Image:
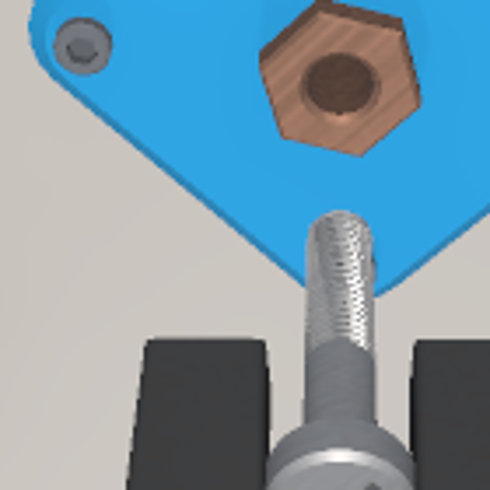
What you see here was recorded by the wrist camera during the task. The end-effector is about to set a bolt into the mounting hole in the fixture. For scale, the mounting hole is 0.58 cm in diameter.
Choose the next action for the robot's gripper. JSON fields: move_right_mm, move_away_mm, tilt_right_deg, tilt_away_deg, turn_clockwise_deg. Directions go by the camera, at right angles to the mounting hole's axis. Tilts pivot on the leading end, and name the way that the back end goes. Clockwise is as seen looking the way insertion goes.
{"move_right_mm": 0.0, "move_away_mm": -0.1, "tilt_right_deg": 0, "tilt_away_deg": 0, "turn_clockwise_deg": 0}
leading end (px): [339, 236]
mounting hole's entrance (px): [340, 88]
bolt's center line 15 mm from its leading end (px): [339, 355]
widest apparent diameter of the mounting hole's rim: 68 px
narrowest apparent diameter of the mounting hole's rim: 59 px
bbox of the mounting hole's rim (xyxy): [306, 58, 373, 118]
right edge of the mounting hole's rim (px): [374, 88]
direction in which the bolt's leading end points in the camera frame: [0.04, -0.57, 0.82]
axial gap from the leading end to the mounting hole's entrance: 23 mm
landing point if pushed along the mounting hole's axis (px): [339, 89]
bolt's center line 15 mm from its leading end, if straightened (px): [339, 355]
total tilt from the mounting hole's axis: 0°
